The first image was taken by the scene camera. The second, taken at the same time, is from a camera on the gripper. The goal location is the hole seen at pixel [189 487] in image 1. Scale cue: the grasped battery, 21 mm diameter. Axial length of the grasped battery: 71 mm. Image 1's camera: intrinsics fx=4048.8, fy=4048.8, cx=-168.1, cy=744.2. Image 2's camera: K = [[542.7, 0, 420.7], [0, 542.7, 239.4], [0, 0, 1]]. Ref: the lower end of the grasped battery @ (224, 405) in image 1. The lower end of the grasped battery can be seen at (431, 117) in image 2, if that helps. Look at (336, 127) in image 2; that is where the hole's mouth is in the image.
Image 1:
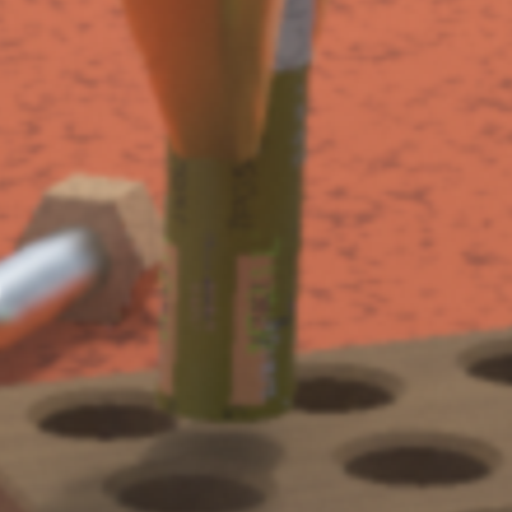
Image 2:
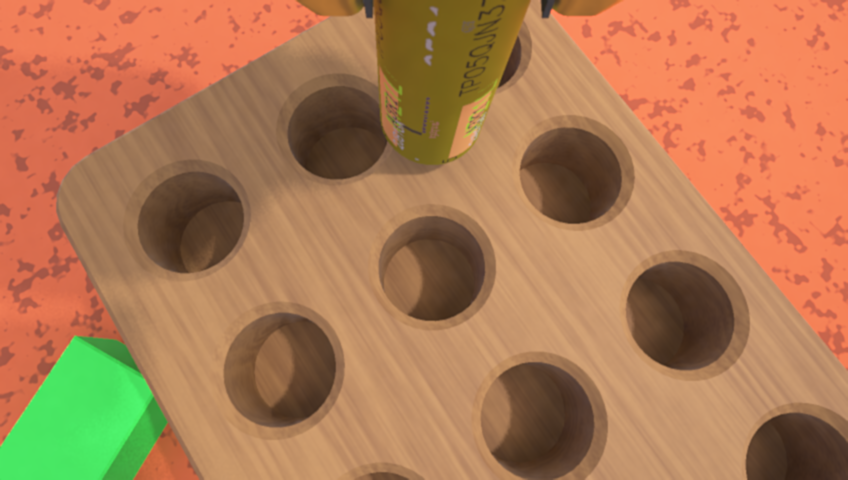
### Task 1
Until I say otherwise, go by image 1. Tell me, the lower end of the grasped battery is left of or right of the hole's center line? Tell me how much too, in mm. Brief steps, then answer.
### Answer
Tip at (224, 405), hole at (189, 487)
Gap along the axis ≈ 6.3 mm
Pushed straight in, it lands at (224, 444)
Its miss has a component of 34.2 px right
Scale that way ≈ 6.61 px/mm
Offset = 34.2 / 6.61 = 5.2 mm
Final answer: Right, 5.2 mm
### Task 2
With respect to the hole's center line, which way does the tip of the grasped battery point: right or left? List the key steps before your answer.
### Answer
Tip at (224, 405)
30 mm back along its center line: (233, 214)
If it were straight, that would be at (226, 215)
The difference has a component of 6.9 px right
At about 6.67 px/mm, that's 6.9 / 6.67 = 1.0 mm
Its rear end leans asin(1.0 / 30) = 2° that way, so its tip points left
Final answer: Left
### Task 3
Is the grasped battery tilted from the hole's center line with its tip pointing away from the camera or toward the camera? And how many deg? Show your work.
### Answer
If it were straight, the grasped battery would be seen about 72° from end-on
It's seen about 73° from end-on
Its rear end leans 73 - 72 = 1° away from the camera, so its tip points toward the camera
Final answer: Toward, 1 deg
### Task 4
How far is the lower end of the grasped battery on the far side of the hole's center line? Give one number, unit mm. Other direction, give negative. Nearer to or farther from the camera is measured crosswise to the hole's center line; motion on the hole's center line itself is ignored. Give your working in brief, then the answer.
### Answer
Image 1: tip at (224, 405), hole at (189, 487)
Image 2: tip at (431, 117), hole at (336, 127)
Let g be the gap along the axis, d the offset away from image 1's camera, and s the offset to the right in image 1
s ≈ 5.2 mm
In image 1 it looks 12.5 mm out along the axis: 0.94 g + 0.34 d = 12.5
In image 2 it looks 19.2 mm across the axis (right is positive): 1.0 d - 0.09 s = 19.2
Solving: g = 6.2 mm, d = 19.7 mm
Final answer: 19.7
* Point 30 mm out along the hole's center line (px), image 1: (190, 294)
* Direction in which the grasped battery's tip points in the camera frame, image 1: [-0.01, 0.93, 0.37]
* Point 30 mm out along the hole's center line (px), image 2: (311, 49)
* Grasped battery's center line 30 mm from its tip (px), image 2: (444, 34)
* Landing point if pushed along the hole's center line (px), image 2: (430, 130)
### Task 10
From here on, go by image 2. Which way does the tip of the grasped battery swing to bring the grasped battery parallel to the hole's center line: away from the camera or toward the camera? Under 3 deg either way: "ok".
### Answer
ok
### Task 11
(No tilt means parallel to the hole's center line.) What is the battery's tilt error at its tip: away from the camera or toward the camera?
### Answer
The tip is off by 2° away from the camera.
